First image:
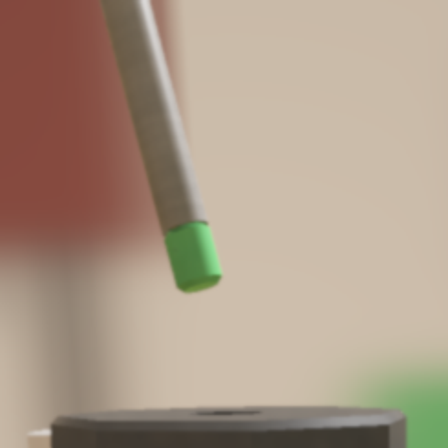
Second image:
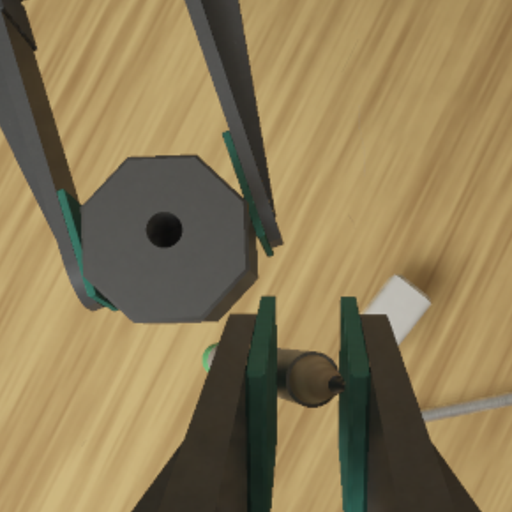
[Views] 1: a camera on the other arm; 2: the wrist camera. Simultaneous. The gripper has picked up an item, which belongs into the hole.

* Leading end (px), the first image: [201, 287]
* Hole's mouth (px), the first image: [226, 413]
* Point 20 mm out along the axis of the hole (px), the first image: [223, 260]
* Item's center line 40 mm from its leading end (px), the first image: [141, 63]
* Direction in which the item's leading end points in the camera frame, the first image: [0.26, 0.97, 0.01]
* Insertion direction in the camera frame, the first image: [0.02, 1.00, 0.10]
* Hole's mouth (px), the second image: [164, 229]
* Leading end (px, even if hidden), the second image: [218, 359]
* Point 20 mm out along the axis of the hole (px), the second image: [150, 220]
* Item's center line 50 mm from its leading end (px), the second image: [259, 368]
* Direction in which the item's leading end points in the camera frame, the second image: [-0.26, 0.01, 0.96]
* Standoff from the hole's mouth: 20.1 mm
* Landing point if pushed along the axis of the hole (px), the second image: [226, 356]
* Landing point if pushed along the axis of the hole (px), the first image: [203, 404]
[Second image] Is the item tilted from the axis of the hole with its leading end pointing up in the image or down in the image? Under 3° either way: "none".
none
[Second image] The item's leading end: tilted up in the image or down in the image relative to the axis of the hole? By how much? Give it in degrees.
0°
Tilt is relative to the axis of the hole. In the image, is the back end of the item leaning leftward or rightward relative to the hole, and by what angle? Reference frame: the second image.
Rightward, 15°
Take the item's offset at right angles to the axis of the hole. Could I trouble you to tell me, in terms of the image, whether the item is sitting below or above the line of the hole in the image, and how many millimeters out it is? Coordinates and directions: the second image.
Below, 34.1 mm
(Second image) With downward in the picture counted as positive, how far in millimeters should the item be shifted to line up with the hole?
-34.1 mm
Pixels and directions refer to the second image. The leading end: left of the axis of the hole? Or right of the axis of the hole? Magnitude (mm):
Right, 16.6 mm
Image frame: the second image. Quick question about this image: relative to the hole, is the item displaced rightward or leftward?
It's displaced rightward.
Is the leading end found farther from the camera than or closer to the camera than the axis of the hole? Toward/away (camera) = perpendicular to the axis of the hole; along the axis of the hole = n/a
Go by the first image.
Farther
